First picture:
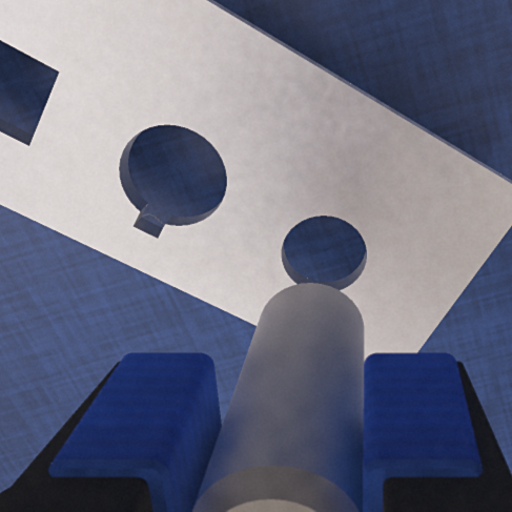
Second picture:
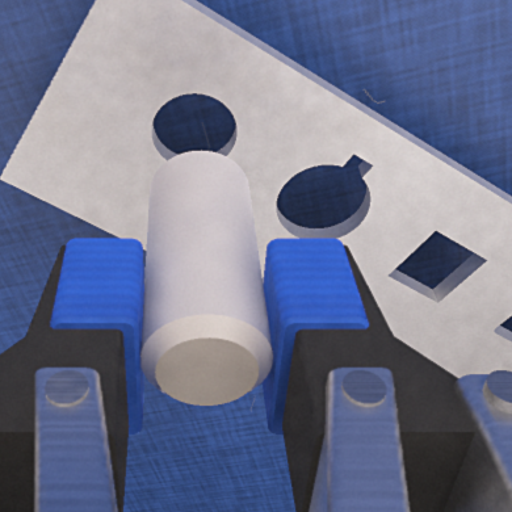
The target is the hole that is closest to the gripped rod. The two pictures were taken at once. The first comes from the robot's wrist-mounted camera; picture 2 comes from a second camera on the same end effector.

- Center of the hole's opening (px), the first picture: [324, 255]
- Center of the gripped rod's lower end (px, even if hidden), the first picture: [312, 324]
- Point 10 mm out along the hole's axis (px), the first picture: [322, 278]
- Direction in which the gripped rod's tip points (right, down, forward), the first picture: [-0.01, -0.33, 0.94]
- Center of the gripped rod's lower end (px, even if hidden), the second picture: [199, 186]
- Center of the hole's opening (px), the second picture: [194, 132]
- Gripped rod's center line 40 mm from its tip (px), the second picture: [206, 362]
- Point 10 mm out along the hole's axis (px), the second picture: [193, 157]
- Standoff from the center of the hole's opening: 2.27 cm
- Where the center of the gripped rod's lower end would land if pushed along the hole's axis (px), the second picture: [200, 125]
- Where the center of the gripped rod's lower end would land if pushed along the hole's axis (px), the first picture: [318, 263]
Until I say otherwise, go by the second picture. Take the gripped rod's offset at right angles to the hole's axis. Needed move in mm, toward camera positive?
-1.8 mm
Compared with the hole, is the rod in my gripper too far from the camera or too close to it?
It's too close to the camera.
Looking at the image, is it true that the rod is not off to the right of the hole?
No
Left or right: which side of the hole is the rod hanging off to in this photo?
right
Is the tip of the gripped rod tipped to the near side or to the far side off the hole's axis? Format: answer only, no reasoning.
Near side
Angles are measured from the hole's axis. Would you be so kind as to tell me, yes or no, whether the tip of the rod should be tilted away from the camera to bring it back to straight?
Yes
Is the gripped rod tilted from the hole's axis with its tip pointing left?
Yes
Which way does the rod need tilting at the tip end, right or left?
Right
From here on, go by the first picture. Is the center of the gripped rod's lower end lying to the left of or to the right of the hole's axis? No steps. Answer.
Left
